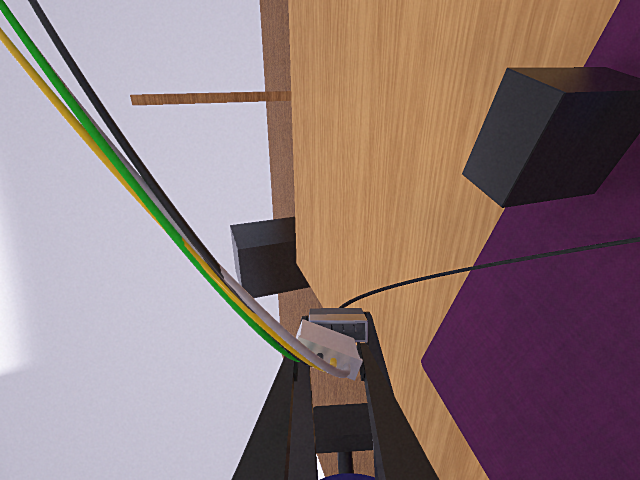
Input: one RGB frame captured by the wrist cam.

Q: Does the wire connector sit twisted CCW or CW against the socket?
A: It sits twisted 21.7° CW.

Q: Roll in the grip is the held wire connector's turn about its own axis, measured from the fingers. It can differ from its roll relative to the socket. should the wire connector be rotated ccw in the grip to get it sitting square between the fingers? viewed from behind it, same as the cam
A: yes

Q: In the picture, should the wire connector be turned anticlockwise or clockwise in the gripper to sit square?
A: anticlockwise

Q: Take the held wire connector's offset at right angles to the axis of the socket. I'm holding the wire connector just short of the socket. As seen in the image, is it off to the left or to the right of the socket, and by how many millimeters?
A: To the left, 6.7 mm

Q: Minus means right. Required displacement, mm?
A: -6.7 mm

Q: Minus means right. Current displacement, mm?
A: 6.7 mm
